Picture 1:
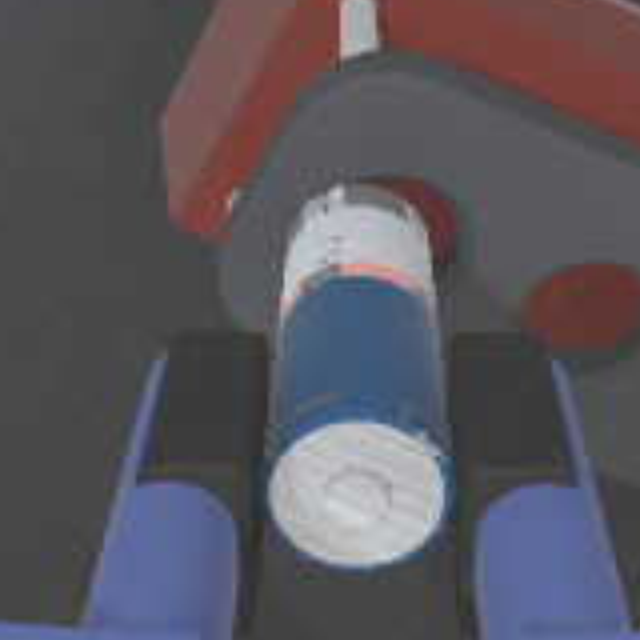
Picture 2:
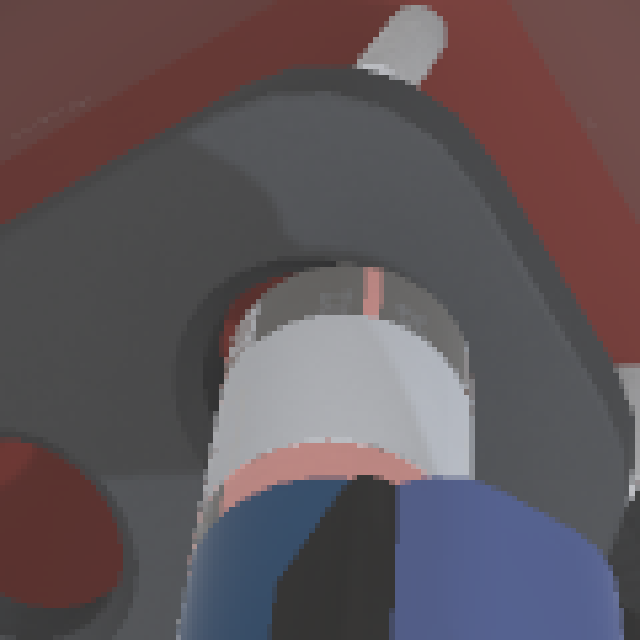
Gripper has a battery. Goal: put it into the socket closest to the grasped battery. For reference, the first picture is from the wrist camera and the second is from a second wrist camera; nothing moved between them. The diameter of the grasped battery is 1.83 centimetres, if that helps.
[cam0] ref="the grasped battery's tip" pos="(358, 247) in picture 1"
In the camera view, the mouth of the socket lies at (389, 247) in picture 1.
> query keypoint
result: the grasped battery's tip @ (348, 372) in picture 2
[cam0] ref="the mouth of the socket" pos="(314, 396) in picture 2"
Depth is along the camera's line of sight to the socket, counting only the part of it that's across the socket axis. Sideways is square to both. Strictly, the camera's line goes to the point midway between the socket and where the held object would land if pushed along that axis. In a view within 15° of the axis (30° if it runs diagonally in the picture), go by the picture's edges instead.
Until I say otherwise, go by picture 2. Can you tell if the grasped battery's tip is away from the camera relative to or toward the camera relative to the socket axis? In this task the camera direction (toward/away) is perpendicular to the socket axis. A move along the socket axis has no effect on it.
Toward
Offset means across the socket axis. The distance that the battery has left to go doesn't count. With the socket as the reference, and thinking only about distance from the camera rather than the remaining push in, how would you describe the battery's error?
Closer to the camera than the target
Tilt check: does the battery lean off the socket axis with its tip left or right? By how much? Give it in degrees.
Left, 11°
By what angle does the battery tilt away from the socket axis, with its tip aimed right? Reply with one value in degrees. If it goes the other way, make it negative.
-11
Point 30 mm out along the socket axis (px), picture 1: (397, 382)
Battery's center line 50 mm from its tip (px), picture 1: (357, 424)
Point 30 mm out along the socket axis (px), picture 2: (214, 580)
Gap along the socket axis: 2 mm
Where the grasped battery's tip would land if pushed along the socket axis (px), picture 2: (353, 364)
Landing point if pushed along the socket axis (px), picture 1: (358, 241)
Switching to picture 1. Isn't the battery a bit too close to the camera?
Yes
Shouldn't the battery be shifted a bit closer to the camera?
No
